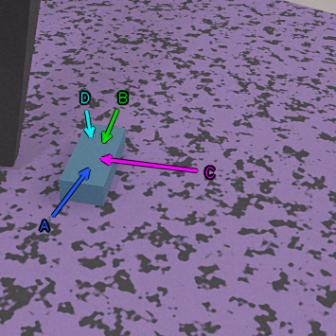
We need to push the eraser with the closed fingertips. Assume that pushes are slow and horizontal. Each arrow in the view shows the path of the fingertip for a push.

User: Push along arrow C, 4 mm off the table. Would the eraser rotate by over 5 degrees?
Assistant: Yes.
